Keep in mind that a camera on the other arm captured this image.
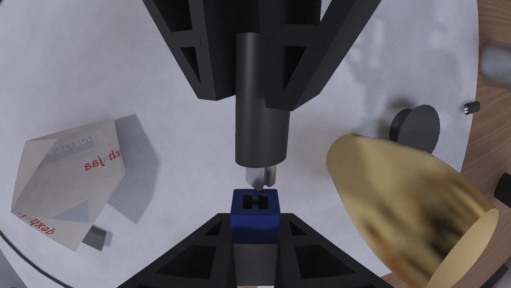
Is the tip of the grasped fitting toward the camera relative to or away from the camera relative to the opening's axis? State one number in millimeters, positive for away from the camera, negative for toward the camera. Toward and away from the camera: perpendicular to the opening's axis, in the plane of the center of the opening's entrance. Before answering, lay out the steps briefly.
Tip at (260, 184), opening at (255, 201)
Gap along the axis ≈ 0.9 mm
Pushed straight in, it lands at (260, 188)
Its miss has a component of 13.1 px away from the camera
Scale that way ≈ 2.51 px/mm
Offset = 13.1 / 2.51 = 5.2 mm
Answer: 5.2
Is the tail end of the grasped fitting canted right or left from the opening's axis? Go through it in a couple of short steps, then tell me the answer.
Tip at (260, 184)
20 mm back along its center line: (264, 95)
If it were straight, that would be at (260, 94)
The difference has a component of 3.5 px right
At about 5.14 px/mm, that's 3.5 / 5.14 = 0.7 mm
Its tail end leans asin(0.7 / 20) = 2° that way, so its tip points left
Answer: right
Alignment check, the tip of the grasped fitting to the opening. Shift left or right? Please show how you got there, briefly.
Tip at (260, 184), opening at (255, 201)
Gap along the axis ≈ 0.9 mm
Pushed straight in, it lands at (260, 188)
Its miss has a component of 4.6 px right
Scale that way ≈ 4.62 px/mm
Offset = 4.6 / 4.62 = 1.0 mm
Answer: left
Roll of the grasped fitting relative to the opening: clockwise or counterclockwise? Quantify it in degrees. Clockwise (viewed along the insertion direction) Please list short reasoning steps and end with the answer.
Across its tip, its midline runs from (252, 187) to (267, 182)
Matched to the opening, that would run from (251, 184) to (269, 184)
So it's rolled about 37° counterclockwise
Answer: counterclockwise, 37 degrees
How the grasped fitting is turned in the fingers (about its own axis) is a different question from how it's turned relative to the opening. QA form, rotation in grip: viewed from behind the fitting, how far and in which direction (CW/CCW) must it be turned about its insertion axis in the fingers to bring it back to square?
25° CCW
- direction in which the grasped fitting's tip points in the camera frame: [-0.03, 0.93, 0.37]
